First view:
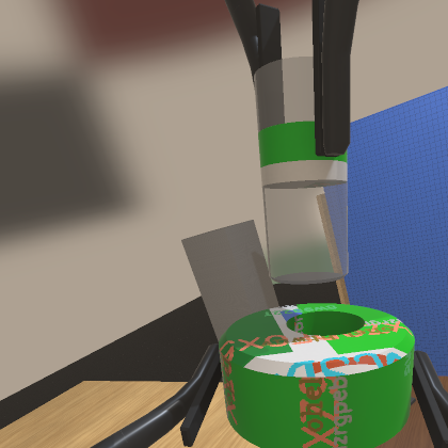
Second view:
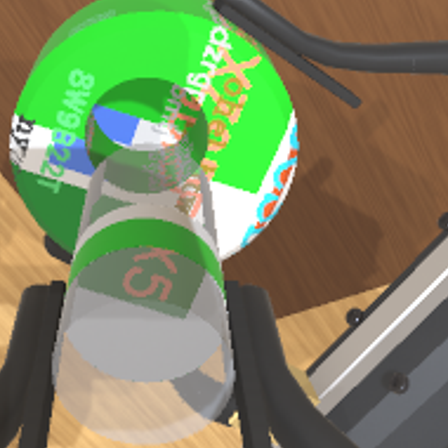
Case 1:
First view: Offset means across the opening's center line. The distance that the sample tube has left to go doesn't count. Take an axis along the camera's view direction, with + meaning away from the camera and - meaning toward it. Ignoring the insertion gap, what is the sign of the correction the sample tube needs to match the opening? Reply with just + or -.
+

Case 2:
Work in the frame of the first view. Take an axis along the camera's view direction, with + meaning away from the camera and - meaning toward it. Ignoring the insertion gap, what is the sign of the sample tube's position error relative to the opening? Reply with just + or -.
-

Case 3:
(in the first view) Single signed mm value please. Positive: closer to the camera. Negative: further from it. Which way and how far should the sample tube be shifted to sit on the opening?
-4

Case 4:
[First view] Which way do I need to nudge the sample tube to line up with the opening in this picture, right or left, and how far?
Right, 4 mm

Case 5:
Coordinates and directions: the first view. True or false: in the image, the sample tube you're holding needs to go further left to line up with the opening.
False
